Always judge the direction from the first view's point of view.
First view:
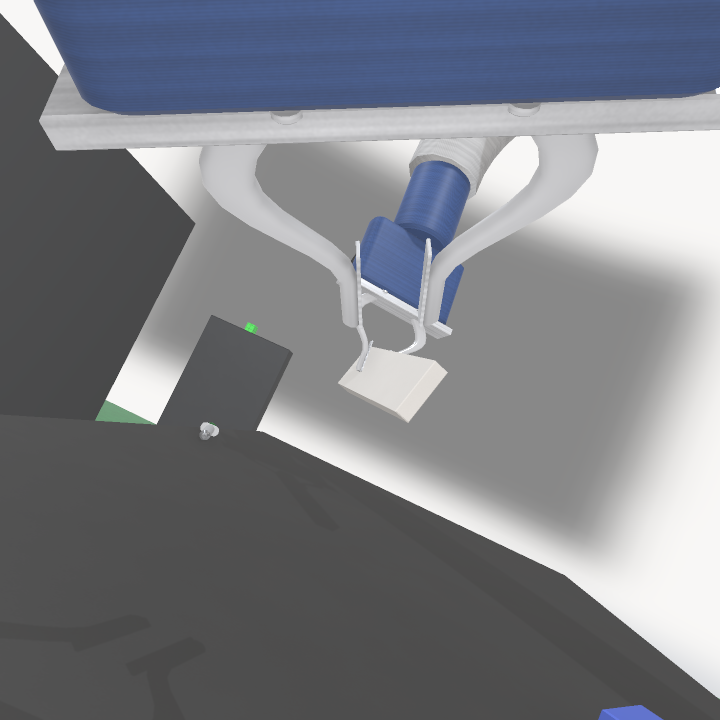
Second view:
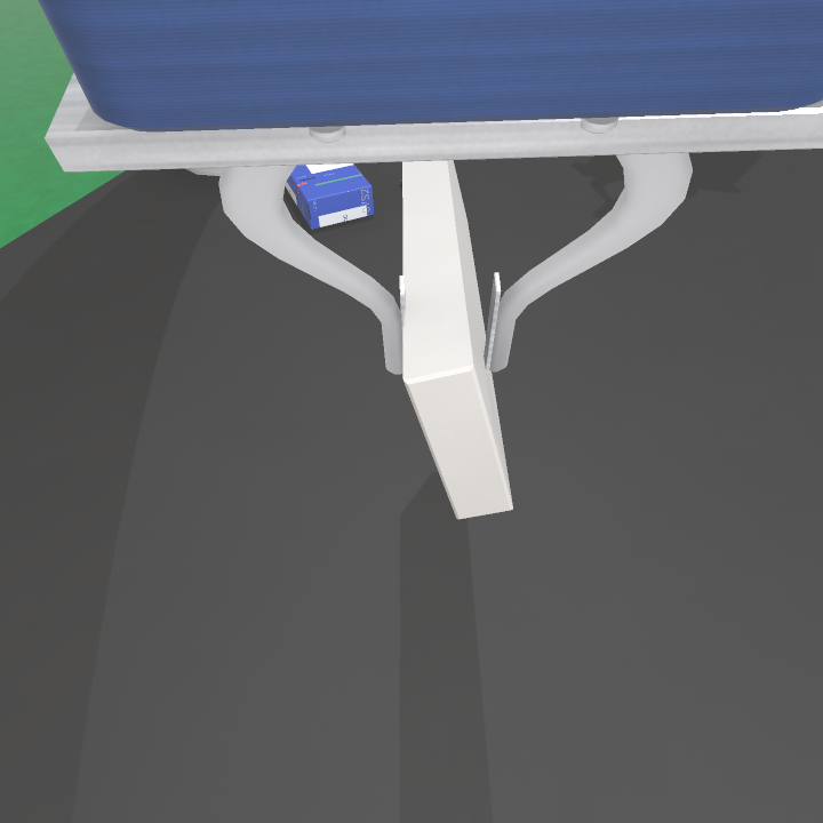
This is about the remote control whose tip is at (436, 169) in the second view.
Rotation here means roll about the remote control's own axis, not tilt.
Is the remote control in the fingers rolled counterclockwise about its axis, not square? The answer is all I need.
no
